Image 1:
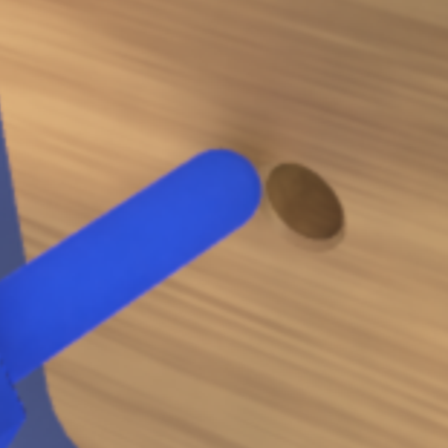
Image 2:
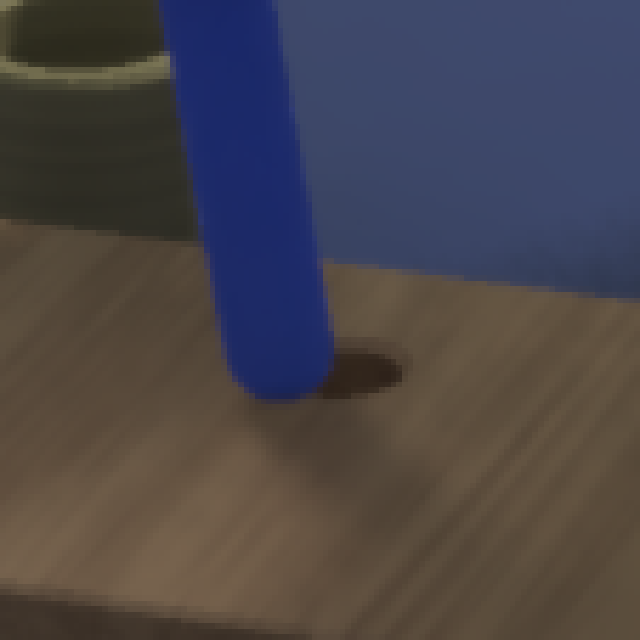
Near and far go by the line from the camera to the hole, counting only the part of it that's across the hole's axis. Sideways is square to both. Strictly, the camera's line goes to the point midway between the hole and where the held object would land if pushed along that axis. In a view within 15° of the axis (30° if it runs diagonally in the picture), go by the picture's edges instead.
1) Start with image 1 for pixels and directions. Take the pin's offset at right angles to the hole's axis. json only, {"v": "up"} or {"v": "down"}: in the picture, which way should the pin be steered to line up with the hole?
{"v": "down"}
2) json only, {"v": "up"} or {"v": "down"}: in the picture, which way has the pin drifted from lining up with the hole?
{"v": "up"}
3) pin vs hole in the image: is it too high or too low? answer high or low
high
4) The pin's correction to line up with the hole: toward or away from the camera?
Toward
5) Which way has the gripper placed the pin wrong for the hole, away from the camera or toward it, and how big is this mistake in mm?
Away from the camera, 2.3 mm.
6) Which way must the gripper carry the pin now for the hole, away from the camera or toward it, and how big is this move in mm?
Toward the camera, 2.3 mm.
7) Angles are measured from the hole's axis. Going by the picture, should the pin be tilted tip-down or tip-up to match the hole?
tip-up
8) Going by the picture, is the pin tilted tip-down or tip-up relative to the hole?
tip-down
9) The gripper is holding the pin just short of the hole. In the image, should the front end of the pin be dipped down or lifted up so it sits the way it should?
up
